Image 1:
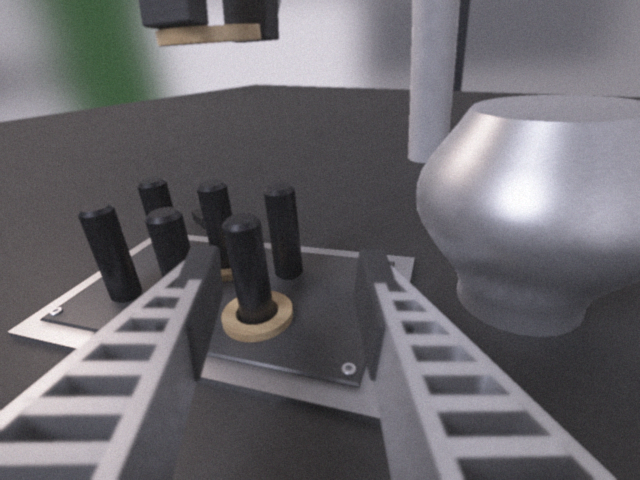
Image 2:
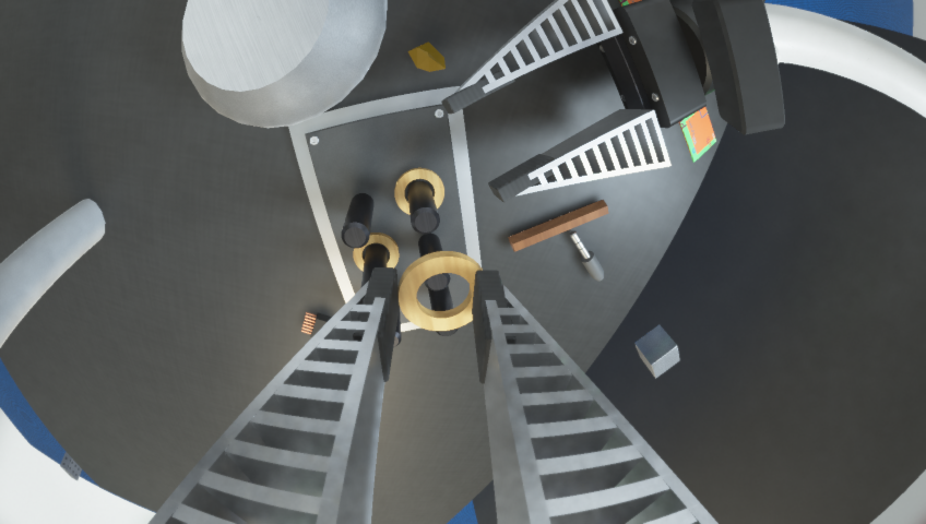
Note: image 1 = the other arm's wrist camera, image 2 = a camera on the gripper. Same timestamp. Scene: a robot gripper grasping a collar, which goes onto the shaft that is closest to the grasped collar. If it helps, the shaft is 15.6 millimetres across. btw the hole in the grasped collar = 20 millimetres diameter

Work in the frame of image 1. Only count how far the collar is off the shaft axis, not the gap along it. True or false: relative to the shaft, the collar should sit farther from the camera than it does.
True

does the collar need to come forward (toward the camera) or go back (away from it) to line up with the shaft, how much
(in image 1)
back, 1.3 mm

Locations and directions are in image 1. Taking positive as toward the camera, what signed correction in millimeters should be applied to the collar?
-1.3 mm
